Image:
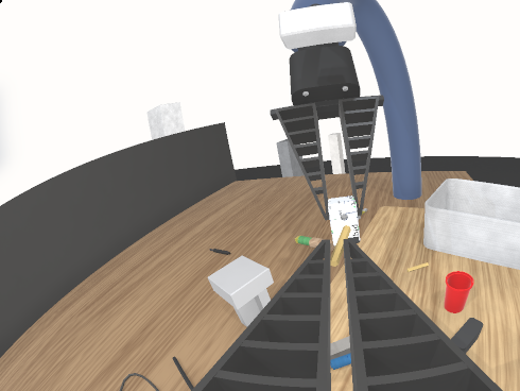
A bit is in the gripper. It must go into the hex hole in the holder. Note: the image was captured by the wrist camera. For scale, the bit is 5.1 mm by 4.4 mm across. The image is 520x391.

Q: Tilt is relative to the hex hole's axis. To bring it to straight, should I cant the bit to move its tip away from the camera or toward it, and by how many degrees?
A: Tip away from the camera, 10°
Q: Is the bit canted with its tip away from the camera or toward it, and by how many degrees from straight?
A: Tip toward the camera, 10°
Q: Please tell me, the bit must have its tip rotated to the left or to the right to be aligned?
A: To the left.
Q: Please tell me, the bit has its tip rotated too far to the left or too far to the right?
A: Too far to the right.
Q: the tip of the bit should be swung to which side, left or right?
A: left
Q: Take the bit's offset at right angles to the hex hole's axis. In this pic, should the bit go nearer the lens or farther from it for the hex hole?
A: Farther
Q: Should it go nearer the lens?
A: No
